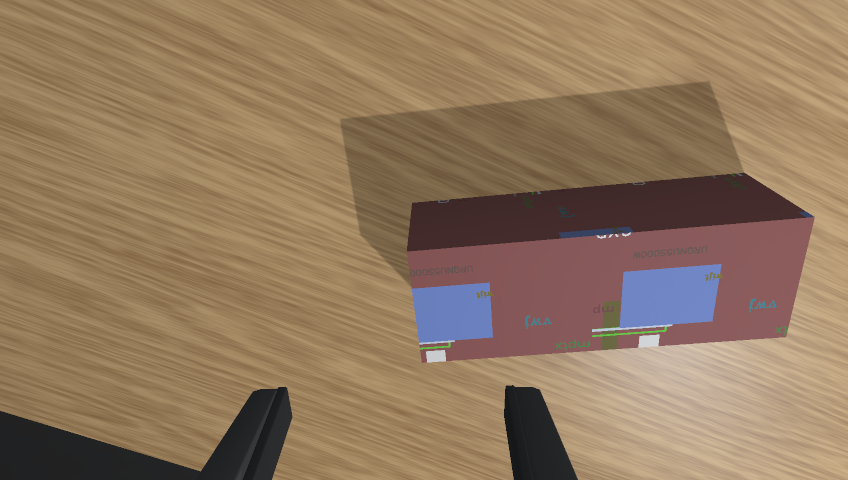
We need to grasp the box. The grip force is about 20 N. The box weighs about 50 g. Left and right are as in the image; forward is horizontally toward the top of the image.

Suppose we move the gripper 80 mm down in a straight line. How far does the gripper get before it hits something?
About 57 mm
